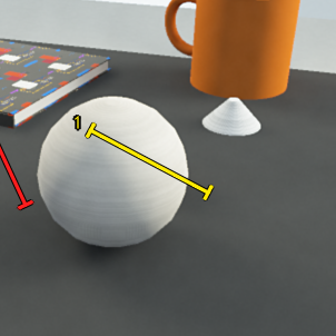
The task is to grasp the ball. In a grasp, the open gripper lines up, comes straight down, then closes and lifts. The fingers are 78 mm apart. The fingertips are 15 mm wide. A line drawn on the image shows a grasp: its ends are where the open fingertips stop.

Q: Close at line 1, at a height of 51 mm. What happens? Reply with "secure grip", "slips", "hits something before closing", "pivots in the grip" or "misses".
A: hits something before closing
